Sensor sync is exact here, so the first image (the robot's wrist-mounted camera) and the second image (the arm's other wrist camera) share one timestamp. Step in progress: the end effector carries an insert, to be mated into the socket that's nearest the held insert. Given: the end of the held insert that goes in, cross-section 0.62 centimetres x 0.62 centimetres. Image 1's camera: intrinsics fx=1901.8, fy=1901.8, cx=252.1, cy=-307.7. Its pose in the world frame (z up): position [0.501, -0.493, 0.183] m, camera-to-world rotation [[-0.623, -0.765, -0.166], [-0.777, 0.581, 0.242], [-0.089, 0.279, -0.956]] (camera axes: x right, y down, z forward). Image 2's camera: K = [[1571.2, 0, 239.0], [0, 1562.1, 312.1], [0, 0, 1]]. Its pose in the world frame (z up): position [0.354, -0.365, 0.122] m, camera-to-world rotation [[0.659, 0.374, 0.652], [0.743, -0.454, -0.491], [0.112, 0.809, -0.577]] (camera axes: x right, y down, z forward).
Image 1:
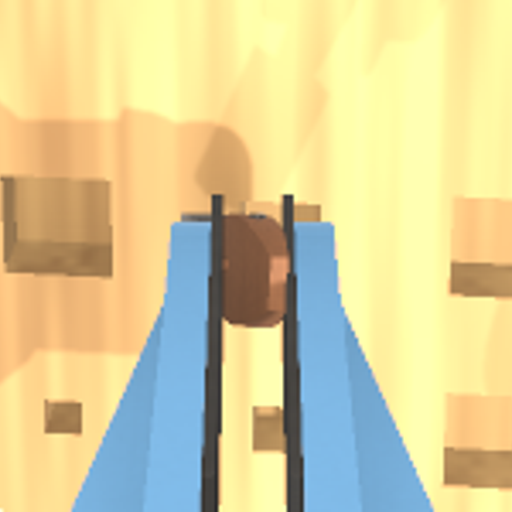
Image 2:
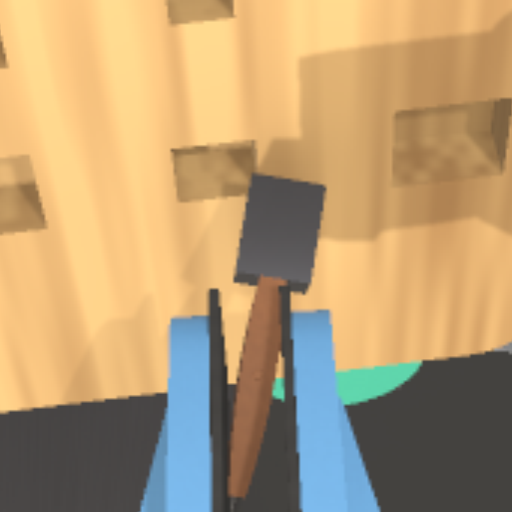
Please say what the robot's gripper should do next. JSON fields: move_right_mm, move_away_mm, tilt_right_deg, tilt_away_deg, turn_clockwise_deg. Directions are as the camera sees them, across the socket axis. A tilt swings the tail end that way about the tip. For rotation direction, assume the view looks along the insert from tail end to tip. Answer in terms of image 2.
{"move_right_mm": -5.7, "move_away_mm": -0.3, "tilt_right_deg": 18, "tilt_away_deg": -27, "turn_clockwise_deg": -6}

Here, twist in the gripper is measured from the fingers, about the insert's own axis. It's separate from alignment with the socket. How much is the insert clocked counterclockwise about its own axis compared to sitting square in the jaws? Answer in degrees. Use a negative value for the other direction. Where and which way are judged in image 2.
-4
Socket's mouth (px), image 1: (280, 237)
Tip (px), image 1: (213, 250)
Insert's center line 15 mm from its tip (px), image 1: (247, 268)
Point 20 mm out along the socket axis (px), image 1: (260, 379)
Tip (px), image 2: (286, 186)
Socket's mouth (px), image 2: (216, 171)
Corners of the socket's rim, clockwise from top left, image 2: (171, 149), (256, 139), (259, 193), (178, 203)
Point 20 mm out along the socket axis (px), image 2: (243, 367)
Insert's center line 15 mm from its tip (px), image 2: (258, 361)
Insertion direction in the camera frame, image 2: [-0.11, -0.81, 0.58]
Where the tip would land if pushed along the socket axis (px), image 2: (283, 163)
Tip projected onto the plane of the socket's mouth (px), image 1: (216, 234)
